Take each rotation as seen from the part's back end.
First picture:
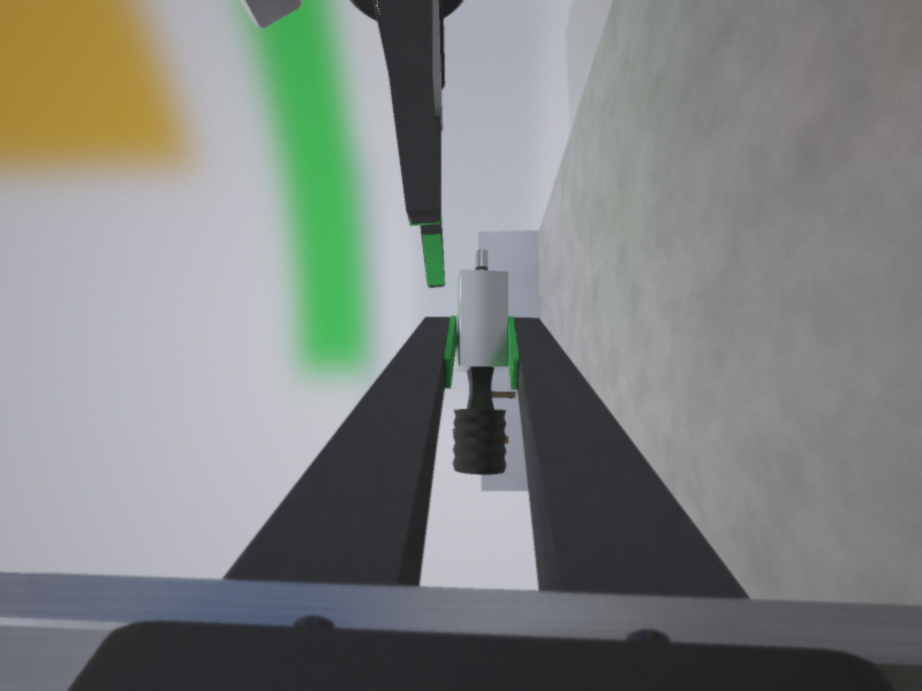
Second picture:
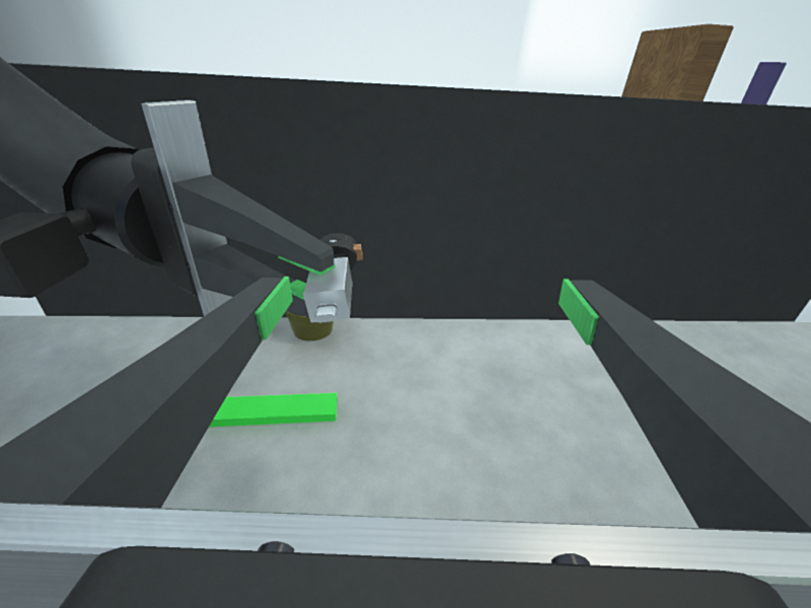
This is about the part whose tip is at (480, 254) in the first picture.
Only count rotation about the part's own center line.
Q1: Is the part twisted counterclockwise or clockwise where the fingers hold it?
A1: clockwise
